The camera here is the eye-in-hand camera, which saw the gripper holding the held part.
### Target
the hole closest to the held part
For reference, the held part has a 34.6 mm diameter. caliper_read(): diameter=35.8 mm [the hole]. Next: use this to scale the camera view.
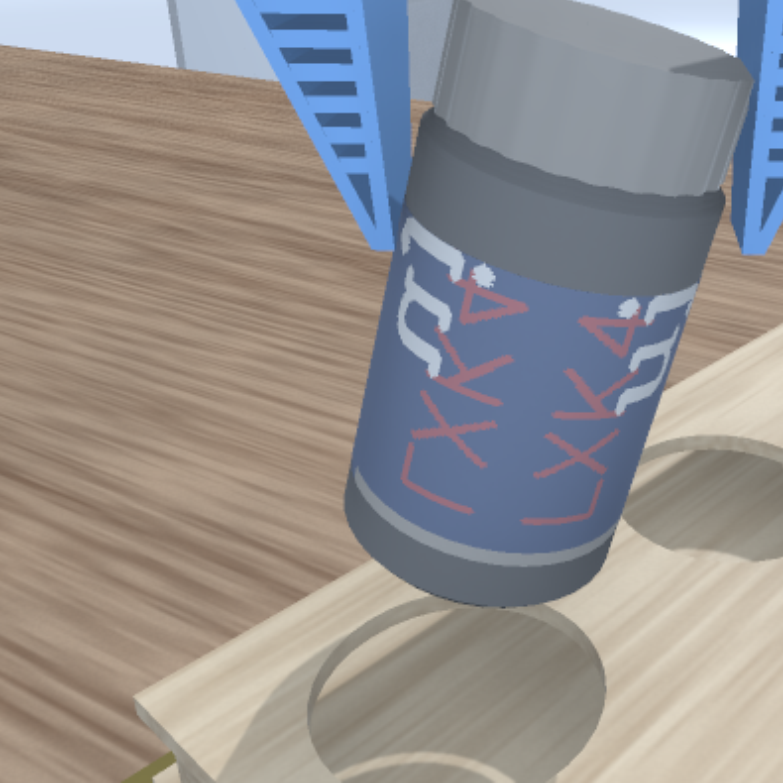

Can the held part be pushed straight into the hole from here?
Not yet. Tilt the held part's top 15° left and 2° farther from the camera, pivoting on its lower end. Shift the held part 3.3 mm left and 14.8 mm closer to the camera. Then slide it straight in.
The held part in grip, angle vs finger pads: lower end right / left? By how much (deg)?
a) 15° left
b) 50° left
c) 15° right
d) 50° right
a
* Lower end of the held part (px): [476, 525]
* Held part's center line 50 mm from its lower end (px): [573, 165]
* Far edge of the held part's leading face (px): [472, 459]
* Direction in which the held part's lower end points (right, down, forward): [-0.26, 0.88, 0.39]
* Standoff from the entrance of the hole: 12.7 mm
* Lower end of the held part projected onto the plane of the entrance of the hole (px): [480, 603]
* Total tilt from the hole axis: 15°
